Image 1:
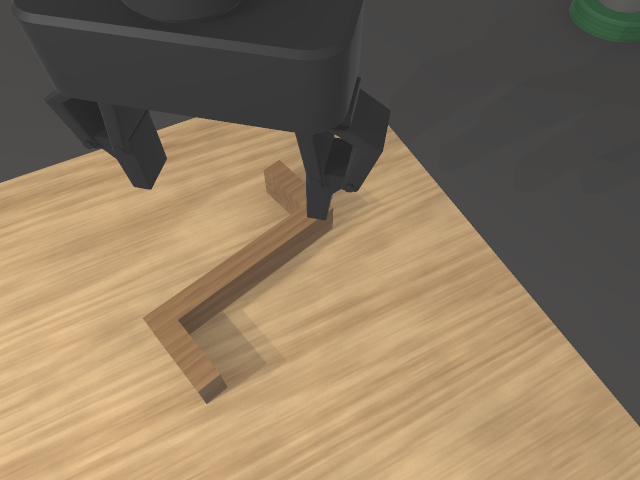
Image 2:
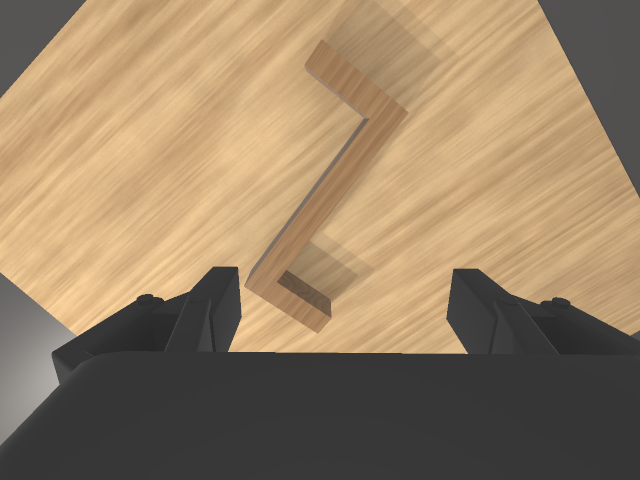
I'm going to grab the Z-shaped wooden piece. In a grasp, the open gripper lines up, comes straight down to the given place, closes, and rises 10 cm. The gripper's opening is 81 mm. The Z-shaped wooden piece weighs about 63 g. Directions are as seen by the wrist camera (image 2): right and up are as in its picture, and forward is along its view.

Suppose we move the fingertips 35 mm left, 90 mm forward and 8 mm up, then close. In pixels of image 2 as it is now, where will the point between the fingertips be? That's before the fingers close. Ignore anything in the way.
(280, 260)

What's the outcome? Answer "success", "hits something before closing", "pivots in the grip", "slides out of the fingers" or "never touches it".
never touches it

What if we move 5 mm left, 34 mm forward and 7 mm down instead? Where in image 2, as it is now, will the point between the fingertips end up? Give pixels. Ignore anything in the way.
(328, 298)

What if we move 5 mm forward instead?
(343, 291)
